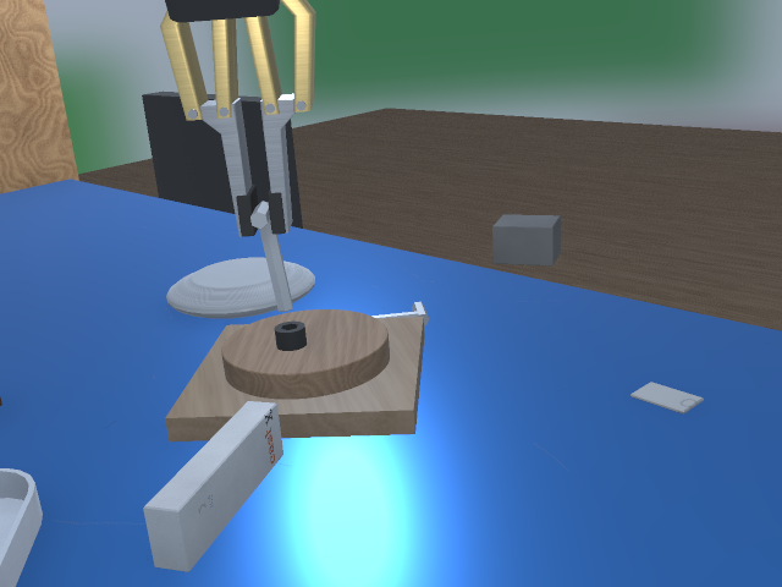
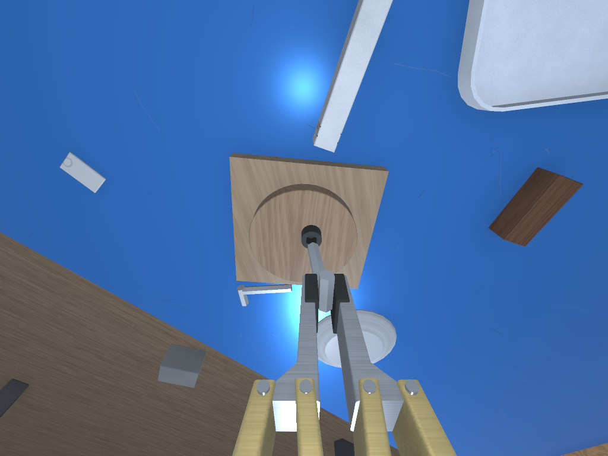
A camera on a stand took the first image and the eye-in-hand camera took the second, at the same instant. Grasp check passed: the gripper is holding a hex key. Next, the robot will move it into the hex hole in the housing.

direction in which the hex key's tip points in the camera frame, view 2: [-0.10, -0.50, 0.86]
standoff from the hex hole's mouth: 10.7 mm
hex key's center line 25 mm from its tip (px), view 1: (276, 265)
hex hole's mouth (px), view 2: (311, 240)
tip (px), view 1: (286, 309)
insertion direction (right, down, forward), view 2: [0.00, -0.49, 0.87]

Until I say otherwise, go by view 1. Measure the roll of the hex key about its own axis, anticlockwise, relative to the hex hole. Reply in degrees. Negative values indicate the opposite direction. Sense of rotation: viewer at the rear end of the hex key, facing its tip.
+5
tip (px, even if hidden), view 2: (312, 246)
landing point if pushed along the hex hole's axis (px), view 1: (288, 327)
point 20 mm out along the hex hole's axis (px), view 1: (285, 292)

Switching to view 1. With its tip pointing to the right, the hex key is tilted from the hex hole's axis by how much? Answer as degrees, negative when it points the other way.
+6

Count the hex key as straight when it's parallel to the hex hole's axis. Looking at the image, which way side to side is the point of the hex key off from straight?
Right
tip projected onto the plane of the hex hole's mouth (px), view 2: (312, 239)
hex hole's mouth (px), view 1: (289, 326)
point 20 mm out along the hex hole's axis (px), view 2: (312, 255)

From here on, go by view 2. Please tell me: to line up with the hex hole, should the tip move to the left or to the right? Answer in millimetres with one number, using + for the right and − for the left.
-0.7

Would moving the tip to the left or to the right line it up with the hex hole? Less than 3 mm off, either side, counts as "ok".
ok
